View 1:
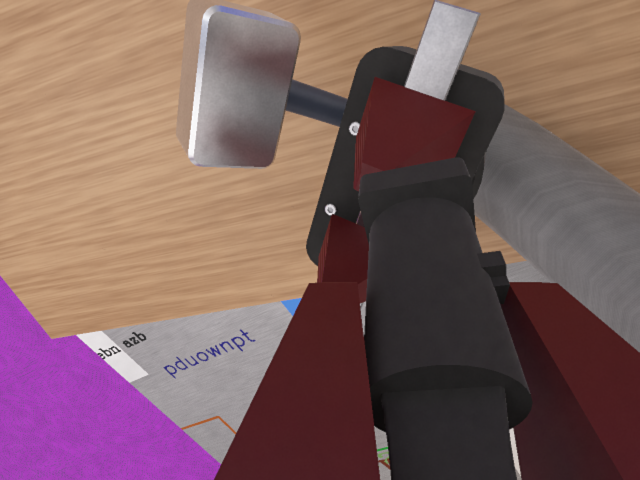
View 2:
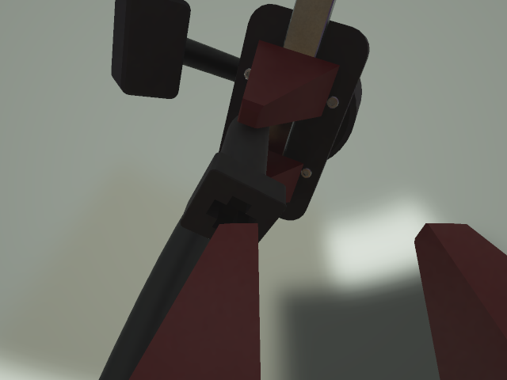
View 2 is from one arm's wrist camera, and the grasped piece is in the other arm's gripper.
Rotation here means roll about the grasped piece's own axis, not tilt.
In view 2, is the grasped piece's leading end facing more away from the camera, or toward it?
toward
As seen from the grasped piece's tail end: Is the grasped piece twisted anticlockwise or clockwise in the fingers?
anticlockwise
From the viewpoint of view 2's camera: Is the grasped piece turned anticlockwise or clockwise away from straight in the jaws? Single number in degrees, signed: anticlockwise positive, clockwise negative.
-15
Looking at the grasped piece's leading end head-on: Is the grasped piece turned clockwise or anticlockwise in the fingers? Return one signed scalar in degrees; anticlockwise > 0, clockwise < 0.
-15
